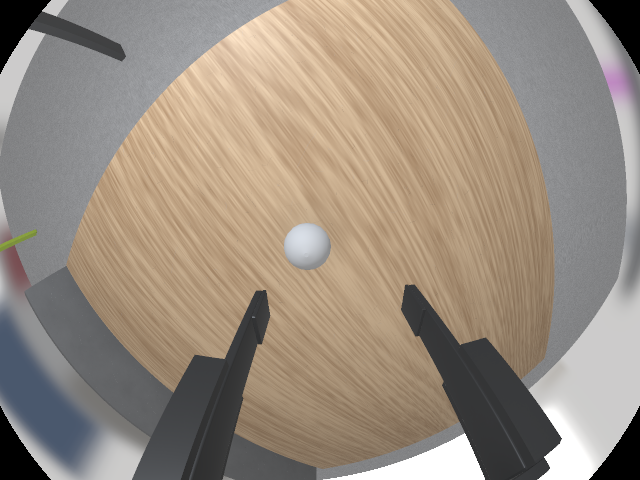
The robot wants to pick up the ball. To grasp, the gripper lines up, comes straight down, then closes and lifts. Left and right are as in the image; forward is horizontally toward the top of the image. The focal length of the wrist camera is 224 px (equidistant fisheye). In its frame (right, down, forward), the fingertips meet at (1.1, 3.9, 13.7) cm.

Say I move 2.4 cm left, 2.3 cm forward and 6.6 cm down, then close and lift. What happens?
The fingers miss it, and close on air.

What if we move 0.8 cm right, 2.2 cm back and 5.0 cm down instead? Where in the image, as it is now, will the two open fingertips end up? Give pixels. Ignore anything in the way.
(291, 293) and (388, 289)

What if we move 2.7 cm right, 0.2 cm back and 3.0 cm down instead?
(311, 284) and (419, 278)

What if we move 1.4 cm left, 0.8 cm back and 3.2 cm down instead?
(259, 289) and (370, 286)

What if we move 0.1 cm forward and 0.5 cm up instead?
(266, 305) and (405, 300)
